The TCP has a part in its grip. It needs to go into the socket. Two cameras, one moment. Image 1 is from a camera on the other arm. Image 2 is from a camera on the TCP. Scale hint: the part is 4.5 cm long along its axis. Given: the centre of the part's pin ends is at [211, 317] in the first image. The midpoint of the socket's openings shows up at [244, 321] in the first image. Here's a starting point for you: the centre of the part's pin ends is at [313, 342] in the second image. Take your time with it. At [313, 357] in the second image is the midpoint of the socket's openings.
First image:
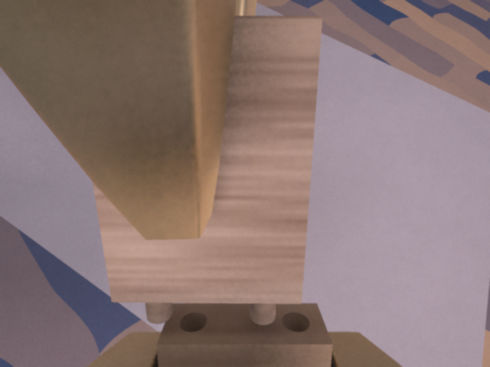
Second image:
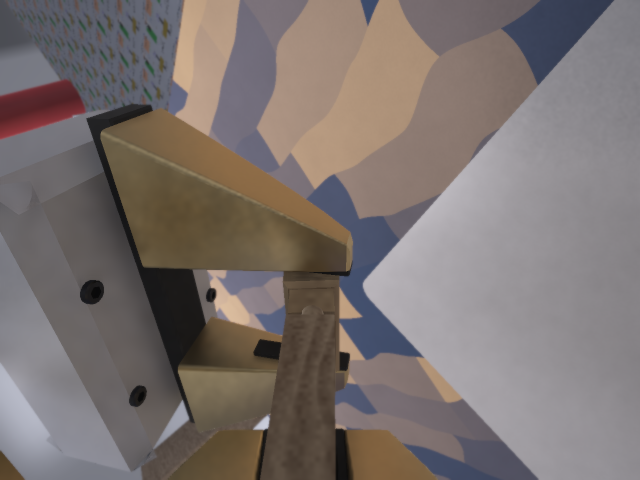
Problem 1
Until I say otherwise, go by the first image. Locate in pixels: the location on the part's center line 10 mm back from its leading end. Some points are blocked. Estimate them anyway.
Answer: [209, 266]

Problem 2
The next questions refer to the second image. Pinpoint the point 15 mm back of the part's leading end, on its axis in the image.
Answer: [309, 406]

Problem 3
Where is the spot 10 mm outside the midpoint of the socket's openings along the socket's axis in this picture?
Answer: [314, 397]

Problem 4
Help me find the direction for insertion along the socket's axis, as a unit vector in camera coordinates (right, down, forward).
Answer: [-0.02, -0.51, 0.86]

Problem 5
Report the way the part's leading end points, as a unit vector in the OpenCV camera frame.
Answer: [0.03, -0.52, 0.86]

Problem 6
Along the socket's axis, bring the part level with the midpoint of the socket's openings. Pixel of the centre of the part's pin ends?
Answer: [313, 339]

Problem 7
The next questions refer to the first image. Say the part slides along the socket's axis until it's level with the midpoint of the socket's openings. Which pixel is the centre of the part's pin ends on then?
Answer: [211, 321]

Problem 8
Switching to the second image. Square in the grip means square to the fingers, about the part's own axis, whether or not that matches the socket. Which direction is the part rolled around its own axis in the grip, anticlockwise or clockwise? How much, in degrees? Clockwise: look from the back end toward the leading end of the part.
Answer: 3 degrees anticlockwise

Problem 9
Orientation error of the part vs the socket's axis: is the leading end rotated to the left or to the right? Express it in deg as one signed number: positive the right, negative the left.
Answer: +3

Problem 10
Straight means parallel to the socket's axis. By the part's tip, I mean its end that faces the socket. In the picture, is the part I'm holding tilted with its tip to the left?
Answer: No

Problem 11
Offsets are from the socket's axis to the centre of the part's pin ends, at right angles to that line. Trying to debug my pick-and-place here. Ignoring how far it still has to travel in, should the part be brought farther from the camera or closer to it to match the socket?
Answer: Farther
